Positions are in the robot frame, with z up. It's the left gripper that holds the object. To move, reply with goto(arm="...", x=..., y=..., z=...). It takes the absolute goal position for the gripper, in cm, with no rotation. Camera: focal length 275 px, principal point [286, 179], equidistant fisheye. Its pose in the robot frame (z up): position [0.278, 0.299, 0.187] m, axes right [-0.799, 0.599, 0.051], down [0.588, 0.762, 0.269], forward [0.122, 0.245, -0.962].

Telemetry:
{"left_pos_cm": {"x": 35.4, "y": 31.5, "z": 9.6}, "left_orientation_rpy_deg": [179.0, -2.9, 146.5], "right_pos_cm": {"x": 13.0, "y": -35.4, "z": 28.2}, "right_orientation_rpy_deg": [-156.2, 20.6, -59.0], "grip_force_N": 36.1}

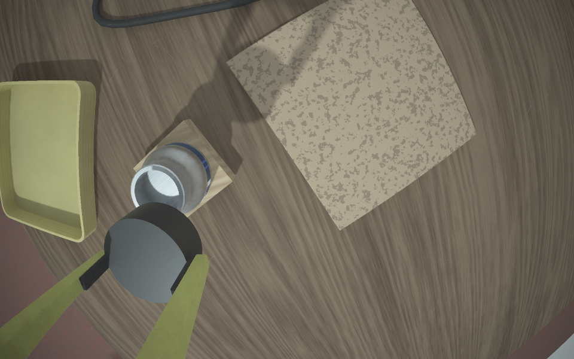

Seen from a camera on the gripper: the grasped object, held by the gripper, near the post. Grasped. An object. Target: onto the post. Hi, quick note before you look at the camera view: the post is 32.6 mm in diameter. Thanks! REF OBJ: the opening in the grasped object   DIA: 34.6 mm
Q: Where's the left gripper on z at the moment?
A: 9.6 cm

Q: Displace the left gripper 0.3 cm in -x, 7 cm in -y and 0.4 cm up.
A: goto(arm="left", x=35.1, y=24.5, z=10.0)
